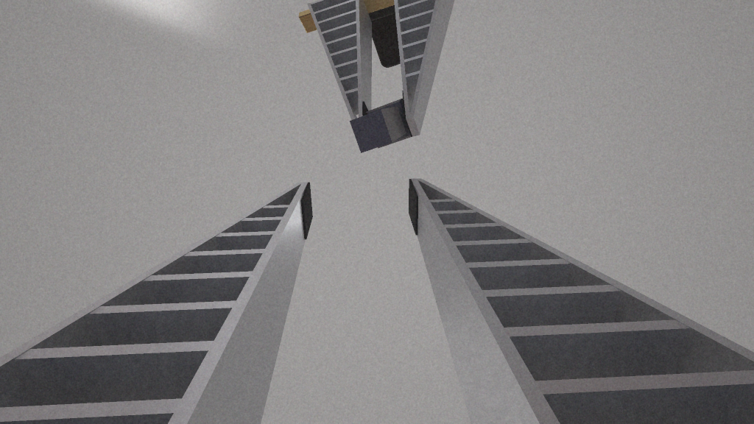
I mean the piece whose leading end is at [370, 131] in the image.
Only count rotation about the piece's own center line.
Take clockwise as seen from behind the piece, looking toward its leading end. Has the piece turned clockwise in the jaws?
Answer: yes
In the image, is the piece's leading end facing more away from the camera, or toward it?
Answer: toward
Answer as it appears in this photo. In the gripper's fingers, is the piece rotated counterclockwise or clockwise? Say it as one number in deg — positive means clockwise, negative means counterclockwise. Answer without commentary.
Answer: -5
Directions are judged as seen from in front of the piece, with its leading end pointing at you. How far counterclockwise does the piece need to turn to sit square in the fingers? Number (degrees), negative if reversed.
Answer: -5
